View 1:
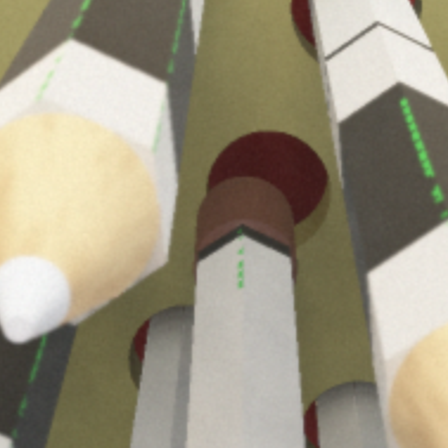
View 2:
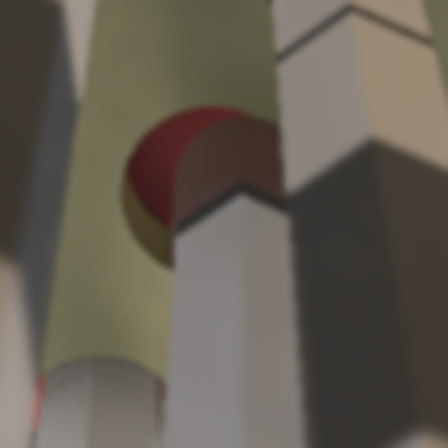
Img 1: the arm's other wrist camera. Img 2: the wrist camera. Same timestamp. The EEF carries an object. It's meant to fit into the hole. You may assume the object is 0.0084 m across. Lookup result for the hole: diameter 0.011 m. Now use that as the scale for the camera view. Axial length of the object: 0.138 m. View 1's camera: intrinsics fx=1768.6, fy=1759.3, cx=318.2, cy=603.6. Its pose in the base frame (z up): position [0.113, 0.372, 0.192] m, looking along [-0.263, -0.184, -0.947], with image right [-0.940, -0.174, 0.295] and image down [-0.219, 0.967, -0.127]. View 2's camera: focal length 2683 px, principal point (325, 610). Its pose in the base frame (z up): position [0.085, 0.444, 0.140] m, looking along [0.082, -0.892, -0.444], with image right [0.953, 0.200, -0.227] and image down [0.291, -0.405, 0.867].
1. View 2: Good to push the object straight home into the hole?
No. Tilt the object's rear end 2° further from the camera, pivoting on its leading end. Shift the object 2.0 mm to the left and 1.7 mm further from the camera. Then slide it straight in.
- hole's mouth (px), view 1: (268, 193)
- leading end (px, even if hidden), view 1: (245, 220)
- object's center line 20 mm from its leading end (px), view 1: (245, 301)
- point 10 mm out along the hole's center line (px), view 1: (269, 224)
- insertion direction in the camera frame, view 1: [-0.03, -0.47, 0.88]
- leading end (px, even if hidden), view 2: (246, 181)
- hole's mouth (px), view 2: (212, 194)
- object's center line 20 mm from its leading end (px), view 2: (247, 291)
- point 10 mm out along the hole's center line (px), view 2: (211, 252)
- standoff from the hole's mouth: 2.7 mm
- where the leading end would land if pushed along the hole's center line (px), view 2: (245, 166)
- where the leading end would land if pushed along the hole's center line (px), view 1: (245, 212)
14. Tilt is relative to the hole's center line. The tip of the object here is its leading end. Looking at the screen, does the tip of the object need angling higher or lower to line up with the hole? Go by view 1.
Lower
